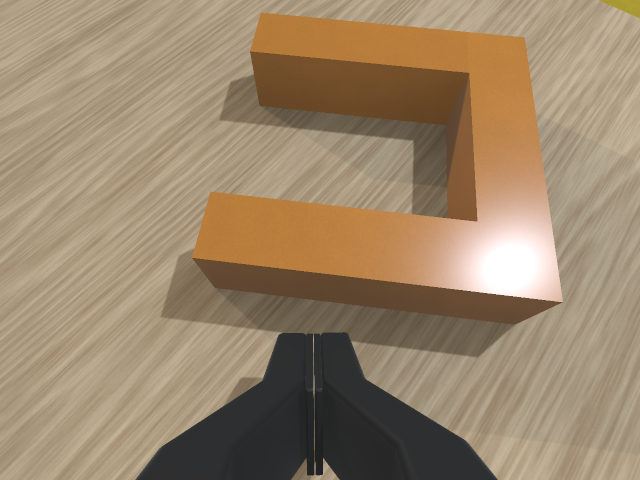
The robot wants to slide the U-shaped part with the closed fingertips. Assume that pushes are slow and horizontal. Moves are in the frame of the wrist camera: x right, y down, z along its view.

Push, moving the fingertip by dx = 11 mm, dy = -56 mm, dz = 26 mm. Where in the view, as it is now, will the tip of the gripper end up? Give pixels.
(346, 177)

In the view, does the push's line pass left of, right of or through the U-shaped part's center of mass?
Left of it

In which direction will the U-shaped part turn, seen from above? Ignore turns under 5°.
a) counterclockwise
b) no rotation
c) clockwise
c

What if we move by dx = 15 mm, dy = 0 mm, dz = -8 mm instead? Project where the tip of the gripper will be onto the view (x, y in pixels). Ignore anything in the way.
(373, 380)
